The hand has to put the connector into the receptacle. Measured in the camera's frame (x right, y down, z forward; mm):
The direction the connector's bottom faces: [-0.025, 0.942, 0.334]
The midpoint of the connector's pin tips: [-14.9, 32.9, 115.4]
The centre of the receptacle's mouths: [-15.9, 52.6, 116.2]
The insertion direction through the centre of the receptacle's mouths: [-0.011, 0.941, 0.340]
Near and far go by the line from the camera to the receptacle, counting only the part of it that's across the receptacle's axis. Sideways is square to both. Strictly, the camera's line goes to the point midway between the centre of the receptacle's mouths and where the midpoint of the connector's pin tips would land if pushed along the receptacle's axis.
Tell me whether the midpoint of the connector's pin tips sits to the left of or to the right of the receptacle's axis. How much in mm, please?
right, 1.7 mm
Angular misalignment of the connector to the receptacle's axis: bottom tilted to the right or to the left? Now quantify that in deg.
left, 1 degree
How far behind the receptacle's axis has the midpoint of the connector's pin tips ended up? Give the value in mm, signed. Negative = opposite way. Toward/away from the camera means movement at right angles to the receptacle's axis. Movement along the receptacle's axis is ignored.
5.7
